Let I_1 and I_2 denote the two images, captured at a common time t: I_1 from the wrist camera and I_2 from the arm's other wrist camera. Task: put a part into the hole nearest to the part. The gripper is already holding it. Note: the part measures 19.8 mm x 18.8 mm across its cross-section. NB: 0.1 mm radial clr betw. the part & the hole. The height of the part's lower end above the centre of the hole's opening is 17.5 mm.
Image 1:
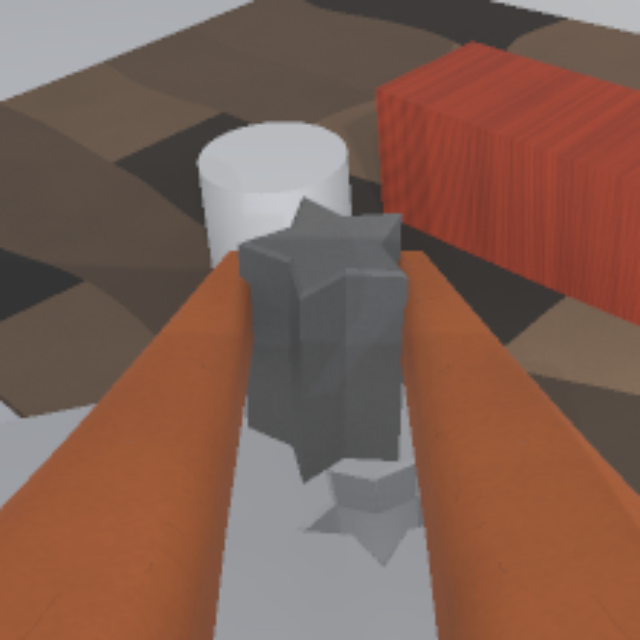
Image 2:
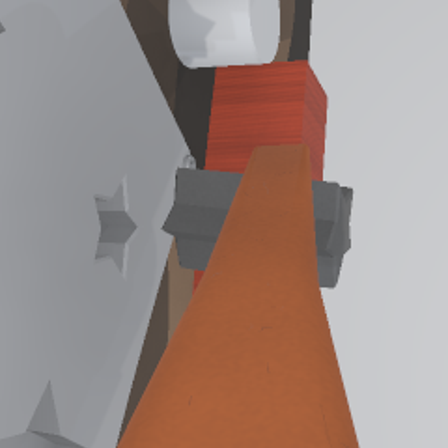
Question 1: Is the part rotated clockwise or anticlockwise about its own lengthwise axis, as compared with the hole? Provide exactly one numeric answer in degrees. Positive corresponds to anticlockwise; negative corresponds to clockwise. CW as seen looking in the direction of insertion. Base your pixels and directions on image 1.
-20

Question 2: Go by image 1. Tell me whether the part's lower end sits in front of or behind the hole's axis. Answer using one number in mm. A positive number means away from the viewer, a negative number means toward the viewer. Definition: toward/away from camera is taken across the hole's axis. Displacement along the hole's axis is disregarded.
-2.0

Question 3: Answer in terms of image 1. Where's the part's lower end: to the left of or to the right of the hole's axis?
left

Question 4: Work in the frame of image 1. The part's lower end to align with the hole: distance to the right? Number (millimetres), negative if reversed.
5.4

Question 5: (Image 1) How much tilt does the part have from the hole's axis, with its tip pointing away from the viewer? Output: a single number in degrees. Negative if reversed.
4

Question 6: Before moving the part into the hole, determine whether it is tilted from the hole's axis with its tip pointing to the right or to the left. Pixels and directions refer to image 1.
left

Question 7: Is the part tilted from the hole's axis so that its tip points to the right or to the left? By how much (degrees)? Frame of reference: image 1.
4 degrees left

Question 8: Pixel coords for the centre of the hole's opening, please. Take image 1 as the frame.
x=377, y=505

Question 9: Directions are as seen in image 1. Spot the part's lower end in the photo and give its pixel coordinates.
x=329, y=430

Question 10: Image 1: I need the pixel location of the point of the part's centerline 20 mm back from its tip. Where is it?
x=330, y=317

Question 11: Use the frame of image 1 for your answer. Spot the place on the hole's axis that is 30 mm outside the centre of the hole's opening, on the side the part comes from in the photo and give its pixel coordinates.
x=365, y=344

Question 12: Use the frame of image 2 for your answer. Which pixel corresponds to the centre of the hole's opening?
x=116, y=227

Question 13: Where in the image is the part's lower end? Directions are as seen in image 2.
x=183, y=213

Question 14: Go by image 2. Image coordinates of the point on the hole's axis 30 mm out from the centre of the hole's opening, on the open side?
x=252, y=230

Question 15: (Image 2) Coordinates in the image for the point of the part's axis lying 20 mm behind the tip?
x=282, y=225

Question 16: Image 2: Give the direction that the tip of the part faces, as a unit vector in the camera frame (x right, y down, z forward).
[-0.97, -0.10, 0.22]

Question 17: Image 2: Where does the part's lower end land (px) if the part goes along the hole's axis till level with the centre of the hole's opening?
x=105, y=212

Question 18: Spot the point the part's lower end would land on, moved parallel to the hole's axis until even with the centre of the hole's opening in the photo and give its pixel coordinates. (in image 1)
x=338, y=519
